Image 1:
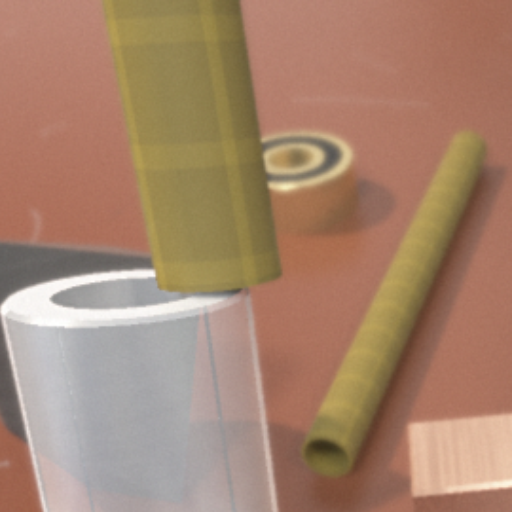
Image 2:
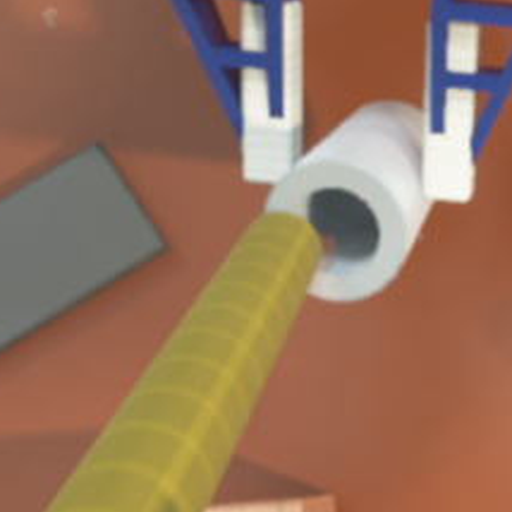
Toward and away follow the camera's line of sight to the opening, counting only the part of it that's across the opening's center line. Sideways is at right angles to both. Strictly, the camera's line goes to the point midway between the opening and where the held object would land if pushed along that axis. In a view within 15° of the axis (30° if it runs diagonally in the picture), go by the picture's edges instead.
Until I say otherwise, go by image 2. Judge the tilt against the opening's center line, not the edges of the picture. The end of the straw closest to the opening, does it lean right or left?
It leans left.
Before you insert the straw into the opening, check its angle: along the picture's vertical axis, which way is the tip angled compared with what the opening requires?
Up
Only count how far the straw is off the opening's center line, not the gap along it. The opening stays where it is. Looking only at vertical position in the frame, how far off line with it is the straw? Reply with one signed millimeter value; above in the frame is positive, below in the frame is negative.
-2 mm
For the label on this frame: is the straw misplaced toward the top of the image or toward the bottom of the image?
Bottom
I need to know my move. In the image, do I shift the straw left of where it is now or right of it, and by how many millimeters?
Right of it, 7 mm
